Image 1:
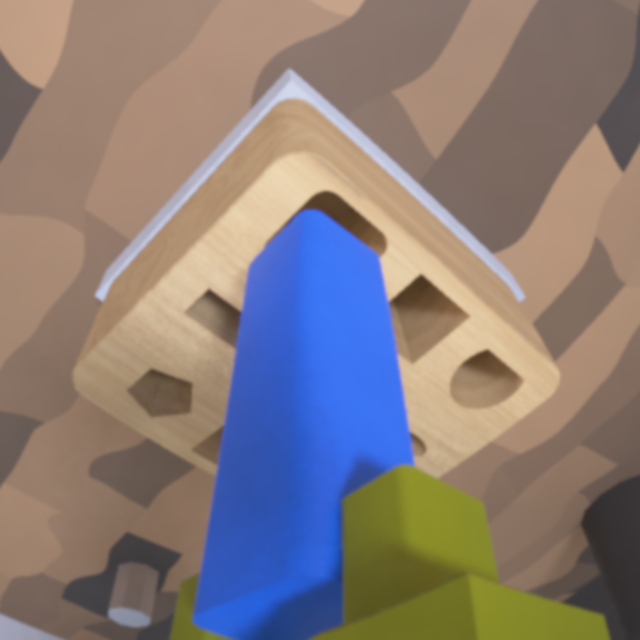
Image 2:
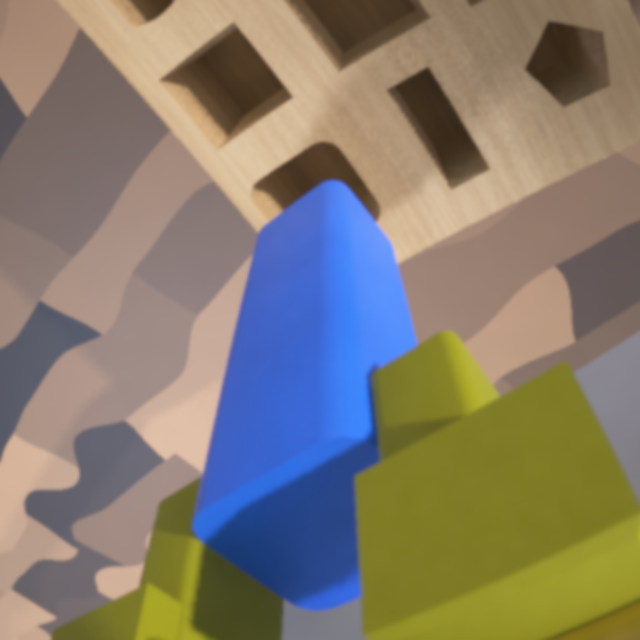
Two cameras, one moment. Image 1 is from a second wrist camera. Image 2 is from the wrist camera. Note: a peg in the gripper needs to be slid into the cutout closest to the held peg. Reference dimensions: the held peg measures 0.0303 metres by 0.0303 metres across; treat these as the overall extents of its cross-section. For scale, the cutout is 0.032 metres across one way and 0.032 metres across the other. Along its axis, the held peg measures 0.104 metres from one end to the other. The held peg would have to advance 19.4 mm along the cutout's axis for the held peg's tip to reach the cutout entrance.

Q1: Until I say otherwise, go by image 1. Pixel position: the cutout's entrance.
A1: (326, 247)
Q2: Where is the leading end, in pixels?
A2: (314, 268)
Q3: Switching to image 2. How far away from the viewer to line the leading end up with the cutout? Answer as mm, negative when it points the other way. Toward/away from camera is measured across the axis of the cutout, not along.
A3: -4.6
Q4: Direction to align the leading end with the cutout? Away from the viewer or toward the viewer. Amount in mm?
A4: 4.6 mm toward
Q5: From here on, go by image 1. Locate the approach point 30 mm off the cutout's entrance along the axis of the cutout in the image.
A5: (334, 300)
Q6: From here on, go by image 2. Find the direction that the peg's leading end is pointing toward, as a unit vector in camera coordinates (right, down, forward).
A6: [0.00, -0.64, 0.77]
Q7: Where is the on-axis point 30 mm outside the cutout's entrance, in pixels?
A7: (307, 243)
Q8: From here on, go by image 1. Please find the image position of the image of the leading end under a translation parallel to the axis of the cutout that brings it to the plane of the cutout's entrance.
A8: (310, 236)
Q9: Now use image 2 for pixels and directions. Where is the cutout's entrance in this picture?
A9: (315, 202)
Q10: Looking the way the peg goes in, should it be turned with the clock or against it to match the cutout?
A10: With it
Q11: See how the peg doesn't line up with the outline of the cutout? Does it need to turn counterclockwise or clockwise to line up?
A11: clockwise
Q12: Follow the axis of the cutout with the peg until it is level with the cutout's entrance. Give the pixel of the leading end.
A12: (329, 218)
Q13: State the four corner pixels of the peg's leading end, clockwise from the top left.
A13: (249, 236), (336, 172), (400, 254), (316, 309)
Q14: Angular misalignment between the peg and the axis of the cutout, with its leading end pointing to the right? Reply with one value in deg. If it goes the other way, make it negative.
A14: -3
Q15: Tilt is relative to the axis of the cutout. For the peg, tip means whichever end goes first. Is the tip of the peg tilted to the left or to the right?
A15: The tip is tilted to the left.
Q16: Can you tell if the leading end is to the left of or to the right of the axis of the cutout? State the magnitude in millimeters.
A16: 4.8 mm right
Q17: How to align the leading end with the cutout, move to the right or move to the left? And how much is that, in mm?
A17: 4.8 mm left
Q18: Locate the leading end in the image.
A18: (325, 244)
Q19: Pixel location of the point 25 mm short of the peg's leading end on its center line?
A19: (326, 283)
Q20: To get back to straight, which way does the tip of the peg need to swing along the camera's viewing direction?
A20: Toward the camera
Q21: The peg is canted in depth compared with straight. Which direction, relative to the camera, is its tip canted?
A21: Away from the camera
